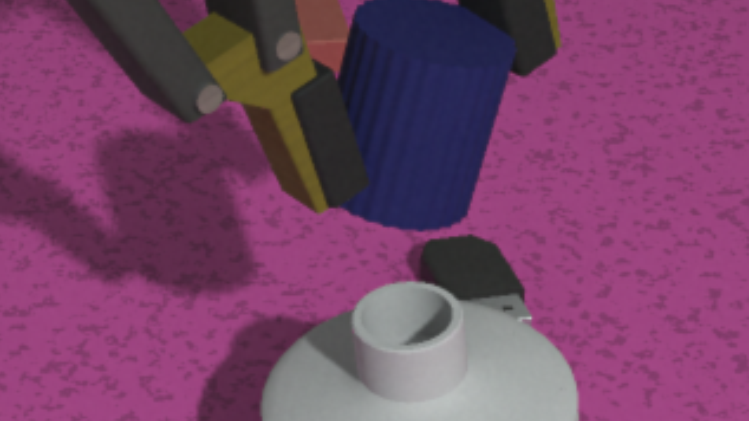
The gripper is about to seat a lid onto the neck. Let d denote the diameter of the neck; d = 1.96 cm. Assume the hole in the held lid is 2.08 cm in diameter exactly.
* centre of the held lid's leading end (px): (391, 189)
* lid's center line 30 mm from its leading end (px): (434, 30)
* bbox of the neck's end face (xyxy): [350, 280, 463, 351]
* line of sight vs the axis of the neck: 50°
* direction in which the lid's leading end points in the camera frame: [-0.13, 0.87, 0.47]
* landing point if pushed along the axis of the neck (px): (407, 331)

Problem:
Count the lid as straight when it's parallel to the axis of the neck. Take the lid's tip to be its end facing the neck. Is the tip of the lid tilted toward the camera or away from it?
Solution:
toward

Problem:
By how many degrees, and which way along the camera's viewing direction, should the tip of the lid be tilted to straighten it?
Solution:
7° away from the camera

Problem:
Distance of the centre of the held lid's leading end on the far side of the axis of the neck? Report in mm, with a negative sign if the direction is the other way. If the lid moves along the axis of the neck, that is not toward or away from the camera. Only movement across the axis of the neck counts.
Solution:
-4

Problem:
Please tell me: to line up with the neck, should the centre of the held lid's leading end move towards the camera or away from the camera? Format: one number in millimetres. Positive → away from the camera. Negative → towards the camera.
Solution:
4

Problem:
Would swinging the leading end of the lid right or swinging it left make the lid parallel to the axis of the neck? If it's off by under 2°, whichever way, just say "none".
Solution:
right

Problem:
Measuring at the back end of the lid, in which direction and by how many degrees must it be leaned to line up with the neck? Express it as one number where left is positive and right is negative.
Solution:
+19°
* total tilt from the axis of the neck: 20°
